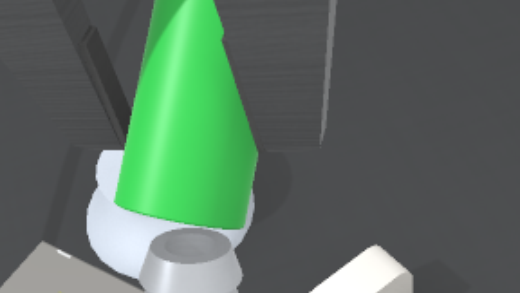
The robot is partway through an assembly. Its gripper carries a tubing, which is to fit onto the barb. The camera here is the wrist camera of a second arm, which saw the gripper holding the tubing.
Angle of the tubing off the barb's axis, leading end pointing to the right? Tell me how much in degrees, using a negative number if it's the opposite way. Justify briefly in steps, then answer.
Leading end at (179, 215)
20 mm back along its center line: (206, 75)
If it were straight, that would be at (177, 77)
The difference has a component of 29.5 px to the right
At about 7.17 px/mm, that's 29.5 / 7.17 = 4.1 mm
Its back end leans asin(4.1 / 20) = 12° that way, so its leading end points to the left
So: -12
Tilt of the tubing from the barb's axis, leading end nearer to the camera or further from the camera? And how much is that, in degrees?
18° nearer
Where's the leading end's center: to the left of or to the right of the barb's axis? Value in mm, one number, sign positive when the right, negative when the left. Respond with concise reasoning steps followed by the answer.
Leading end at (179, 215), barb at (190, 245)
Gap along the axis ≈ 4.7 mm
Pushed straight on, it lands at (179, 246)
Its miss has a component of 11.0 px to the left
Scale that way ≈ 7.06 px/mm
Offset = 11.0 / 7.06 = 1.6 mm
So: -1.6
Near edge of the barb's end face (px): (190, 263)
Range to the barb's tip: 13.8 cm
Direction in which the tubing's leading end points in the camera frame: [-0.19, 0.98, -0.11]
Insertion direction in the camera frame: [0.00, 0.98, 0.21]
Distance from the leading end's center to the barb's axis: 1.6 mm
